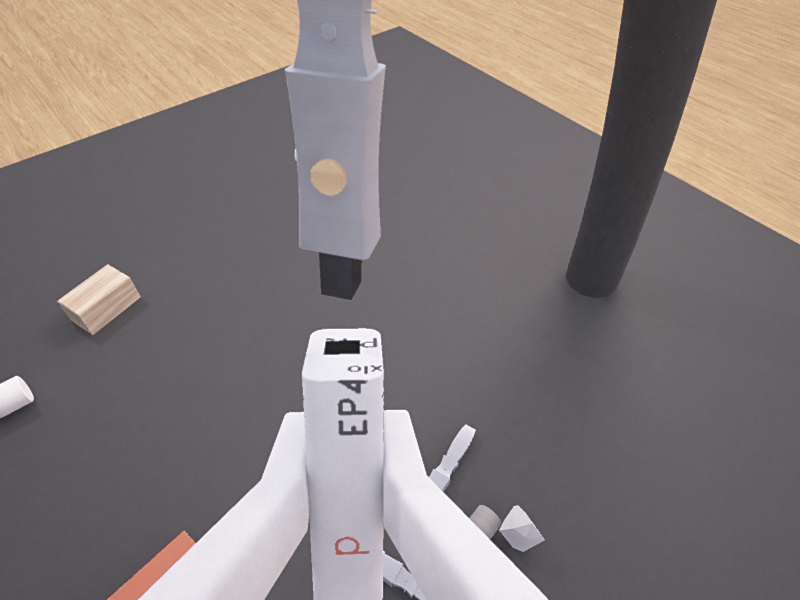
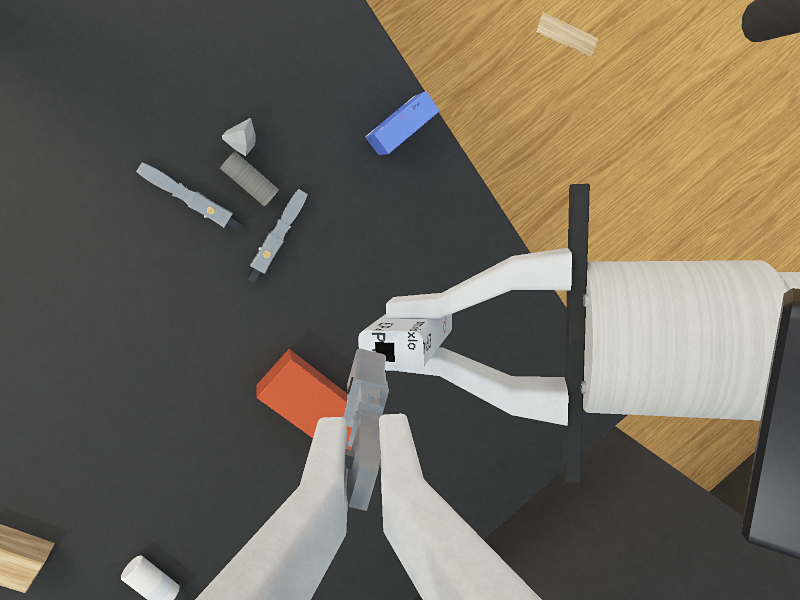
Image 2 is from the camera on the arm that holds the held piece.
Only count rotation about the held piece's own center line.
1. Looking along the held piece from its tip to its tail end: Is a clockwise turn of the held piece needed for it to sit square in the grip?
Yes
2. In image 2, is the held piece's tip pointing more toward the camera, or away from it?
Away
